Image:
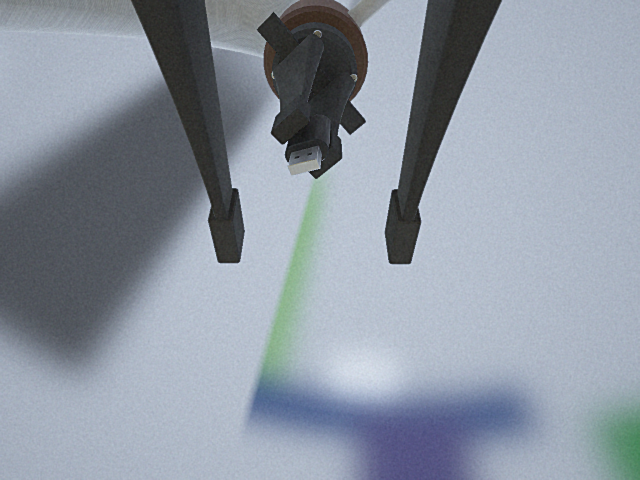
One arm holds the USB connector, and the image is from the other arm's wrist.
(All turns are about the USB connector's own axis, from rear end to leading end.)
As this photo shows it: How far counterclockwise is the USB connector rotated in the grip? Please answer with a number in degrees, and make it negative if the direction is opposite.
-25

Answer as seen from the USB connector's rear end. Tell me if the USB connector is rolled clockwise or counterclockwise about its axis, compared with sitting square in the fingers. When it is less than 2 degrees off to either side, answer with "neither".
counterclockwise

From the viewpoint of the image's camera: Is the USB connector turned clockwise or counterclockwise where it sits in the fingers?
clockwise

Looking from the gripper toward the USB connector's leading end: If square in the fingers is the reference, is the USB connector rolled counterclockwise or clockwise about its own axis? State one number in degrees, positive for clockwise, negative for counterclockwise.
-25
